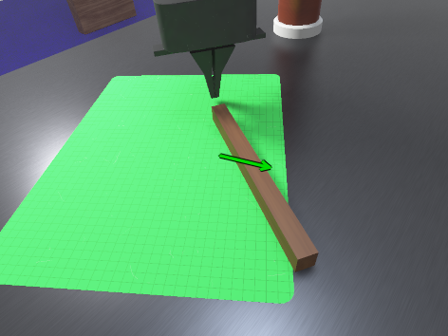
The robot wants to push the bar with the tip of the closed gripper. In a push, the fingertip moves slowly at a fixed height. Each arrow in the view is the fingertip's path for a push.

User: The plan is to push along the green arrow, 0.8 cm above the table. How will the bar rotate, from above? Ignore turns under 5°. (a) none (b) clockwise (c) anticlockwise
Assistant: b
